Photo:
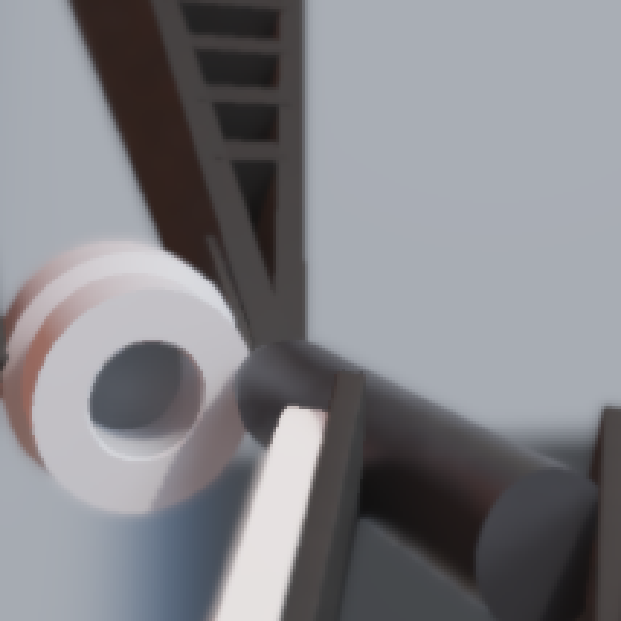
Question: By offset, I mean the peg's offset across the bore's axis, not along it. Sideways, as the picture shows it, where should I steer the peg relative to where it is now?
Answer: Further left

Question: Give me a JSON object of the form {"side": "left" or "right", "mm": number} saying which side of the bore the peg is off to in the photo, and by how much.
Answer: {"side": "right", "mm": 9.6}

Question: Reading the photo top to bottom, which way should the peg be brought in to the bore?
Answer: Toward the bottom

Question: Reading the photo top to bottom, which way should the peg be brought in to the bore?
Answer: Toward the bottom

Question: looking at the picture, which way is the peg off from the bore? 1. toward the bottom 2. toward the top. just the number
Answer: 2

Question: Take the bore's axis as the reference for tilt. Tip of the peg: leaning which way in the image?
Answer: Left
